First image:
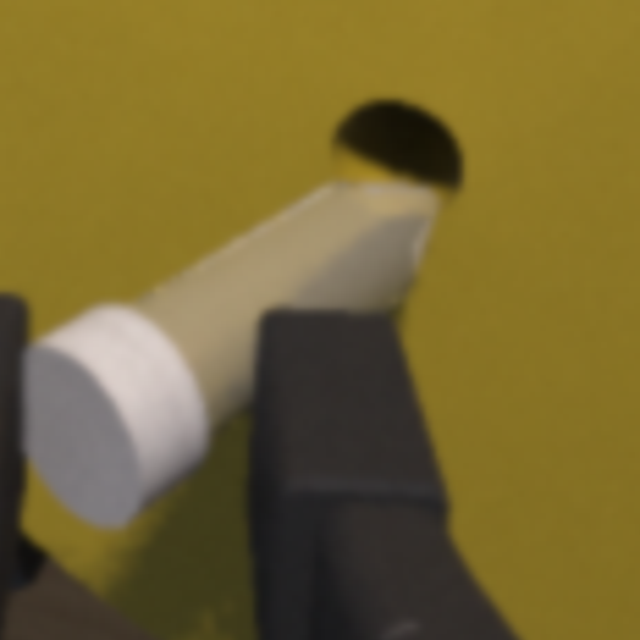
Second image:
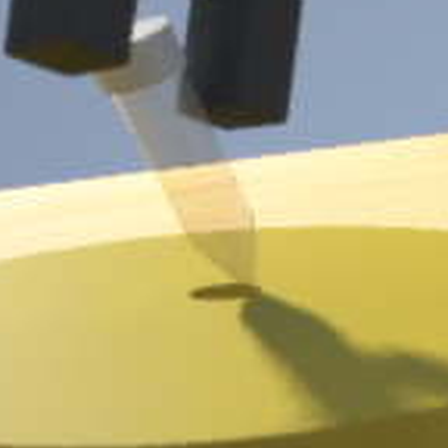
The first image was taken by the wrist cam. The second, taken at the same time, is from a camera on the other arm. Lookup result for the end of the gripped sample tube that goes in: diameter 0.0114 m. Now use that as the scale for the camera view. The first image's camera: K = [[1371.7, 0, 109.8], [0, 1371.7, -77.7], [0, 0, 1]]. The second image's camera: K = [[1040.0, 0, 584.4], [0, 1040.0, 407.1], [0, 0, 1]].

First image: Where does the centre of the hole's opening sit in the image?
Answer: [396, 160]

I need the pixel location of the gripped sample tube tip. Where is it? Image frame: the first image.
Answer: [424, 201]

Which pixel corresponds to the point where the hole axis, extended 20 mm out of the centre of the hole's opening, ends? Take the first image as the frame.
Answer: [340, 276]

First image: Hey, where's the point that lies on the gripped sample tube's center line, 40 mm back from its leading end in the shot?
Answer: [117, 406]

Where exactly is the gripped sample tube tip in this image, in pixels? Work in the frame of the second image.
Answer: [249, 281]

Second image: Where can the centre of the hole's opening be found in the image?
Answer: [225, 291]

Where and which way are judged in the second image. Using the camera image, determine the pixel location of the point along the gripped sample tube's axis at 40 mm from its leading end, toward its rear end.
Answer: [139, 62]

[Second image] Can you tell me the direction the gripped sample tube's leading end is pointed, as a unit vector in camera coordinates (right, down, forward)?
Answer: [0.23, 0.77, 0.59]

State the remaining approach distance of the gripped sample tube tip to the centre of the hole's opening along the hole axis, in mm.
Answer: 1.6 mm

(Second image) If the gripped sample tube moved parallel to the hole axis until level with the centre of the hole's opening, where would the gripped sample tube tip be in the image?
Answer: [250, 290]

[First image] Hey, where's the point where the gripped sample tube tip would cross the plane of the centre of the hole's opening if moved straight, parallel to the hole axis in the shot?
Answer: [428, 192]

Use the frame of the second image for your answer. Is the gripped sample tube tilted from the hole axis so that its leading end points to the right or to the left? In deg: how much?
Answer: Right, 18°

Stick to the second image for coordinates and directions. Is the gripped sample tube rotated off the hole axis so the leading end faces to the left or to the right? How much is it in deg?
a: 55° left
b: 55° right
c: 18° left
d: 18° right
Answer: d

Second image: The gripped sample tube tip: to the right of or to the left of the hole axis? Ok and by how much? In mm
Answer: Right, 4.1 mm

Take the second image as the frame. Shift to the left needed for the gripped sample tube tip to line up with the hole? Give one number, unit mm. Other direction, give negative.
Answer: 4.1

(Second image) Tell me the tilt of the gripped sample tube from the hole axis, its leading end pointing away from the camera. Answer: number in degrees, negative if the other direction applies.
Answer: 12

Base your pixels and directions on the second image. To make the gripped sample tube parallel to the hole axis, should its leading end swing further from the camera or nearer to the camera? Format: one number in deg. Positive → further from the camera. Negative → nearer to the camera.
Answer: -12
